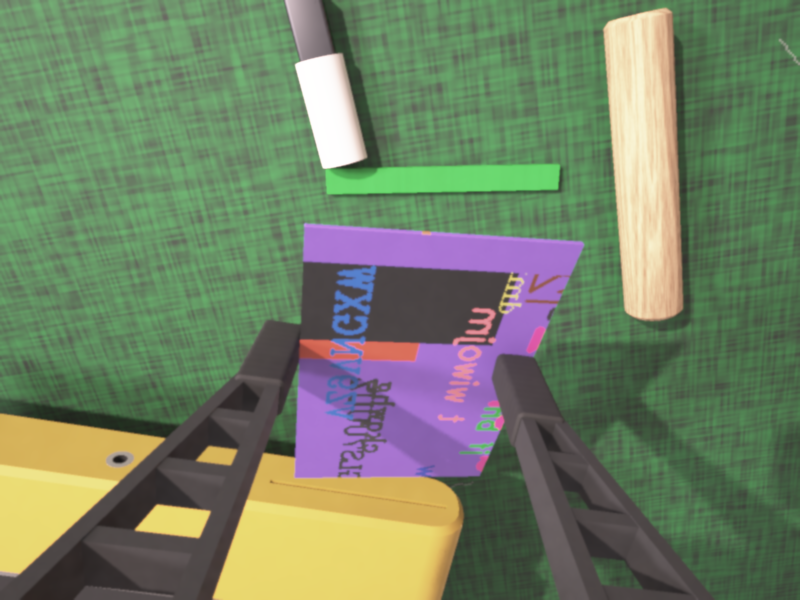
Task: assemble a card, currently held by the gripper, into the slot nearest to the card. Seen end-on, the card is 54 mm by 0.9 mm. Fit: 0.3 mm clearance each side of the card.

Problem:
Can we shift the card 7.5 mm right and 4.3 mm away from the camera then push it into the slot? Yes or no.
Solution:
No. That move goes the wrong way. Swing the card's tail end 21° away from the camera, pivoting on its tip. Turn it 8° clockwise, as seen from its tail end. Move the card 7.5 mm left and 4.3 mm away from the camera. Then push it straight in.
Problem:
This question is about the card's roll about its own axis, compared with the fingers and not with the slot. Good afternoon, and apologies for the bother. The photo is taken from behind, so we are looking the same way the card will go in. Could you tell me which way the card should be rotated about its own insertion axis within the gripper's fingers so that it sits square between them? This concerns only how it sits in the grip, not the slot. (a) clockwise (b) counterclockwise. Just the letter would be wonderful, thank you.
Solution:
a
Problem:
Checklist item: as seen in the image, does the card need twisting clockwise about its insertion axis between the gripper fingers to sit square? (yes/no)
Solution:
Yes
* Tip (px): (389, 476)
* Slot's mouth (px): (359, 494)
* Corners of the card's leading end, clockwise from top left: (299, 475), (474, 473), (474, 476), (299, 478)
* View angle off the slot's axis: 50°
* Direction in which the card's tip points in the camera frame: [-0.15, 0.74, 0.66]
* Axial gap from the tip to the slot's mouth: 12.2 mm
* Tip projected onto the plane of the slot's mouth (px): (381, 509)
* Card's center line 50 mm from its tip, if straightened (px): (424, 319)
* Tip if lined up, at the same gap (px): (366, 461)
